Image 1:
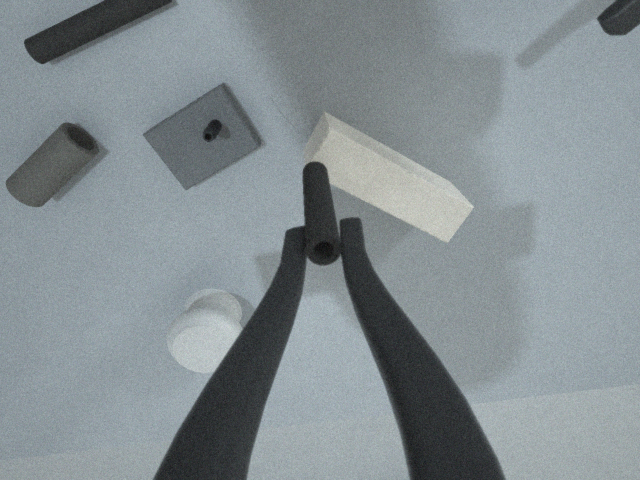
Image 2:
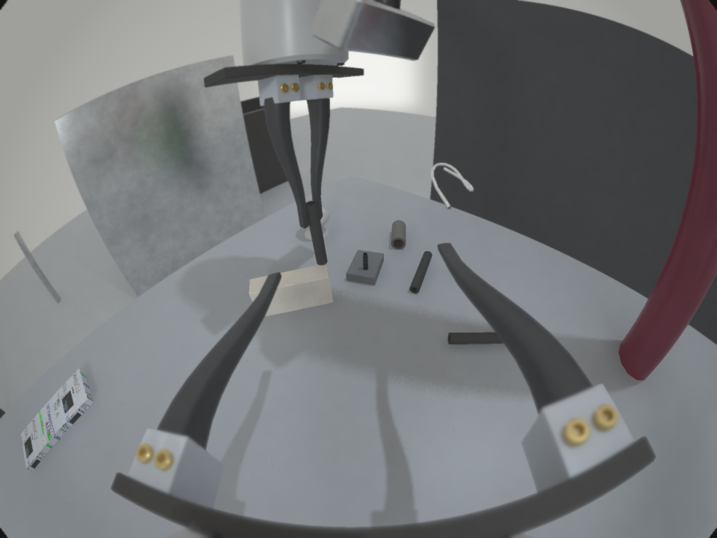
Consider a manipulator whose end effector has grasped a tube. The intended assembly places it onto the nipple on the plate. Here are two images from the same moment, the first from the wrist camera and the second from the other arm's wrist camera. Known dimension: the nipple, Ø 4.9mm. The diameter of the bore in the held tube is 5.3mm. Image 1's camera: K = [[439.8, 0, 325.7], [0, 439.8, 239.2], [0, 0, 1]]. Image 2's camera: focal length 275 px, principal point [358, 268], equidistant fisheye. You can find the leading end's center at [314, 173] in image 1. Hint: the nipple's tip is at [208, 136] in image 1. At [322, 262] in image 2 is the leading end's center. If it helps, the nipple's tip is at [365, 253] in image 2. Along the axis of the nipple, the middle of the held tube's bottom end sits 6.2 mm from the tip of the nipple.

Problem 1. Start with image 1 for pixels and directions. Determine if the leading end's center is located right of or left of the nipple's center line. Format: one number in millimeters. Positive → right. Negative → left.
+38.9
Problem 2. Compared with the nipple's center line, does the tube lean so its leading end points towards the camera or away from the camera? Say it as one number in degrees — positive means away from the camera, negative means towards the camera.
-3
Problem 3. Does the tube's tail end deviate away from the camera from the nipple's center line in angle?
yes
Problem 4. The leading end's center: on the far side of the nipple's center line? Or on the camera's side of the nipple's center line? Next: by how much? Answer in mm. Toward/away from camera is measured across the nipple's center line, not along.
2.4 mm to the far side
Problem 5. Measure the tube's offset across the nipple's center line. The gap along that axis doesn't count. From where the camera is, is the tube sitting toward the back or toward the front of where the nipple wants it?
back
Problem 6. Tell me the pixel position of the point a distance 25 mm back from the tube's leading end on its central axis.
[318, 203]
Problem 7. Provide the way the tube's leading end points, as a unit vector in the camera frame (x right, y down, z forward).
[-0.06, -0.50, 0.86]
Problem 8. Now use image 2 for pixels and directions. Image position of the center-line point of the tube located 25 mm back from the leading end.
[317, 236]
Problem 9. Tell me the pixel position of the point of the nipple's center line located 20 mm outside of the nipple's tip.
[364, 234]
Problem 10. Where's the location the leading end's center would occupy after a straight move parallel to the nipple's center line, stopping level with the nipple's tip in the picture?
[323, 268]
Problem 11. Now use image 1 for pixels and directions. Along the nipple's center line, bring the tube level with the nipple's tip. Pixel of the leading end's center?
[314, 167]
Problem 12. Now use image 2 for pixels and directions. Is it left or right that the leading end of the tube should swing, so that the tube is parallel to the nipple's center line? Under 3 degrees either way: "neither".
neither
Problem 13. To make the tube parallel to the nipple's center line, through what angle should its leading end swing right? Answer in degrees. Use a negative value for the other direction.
-1
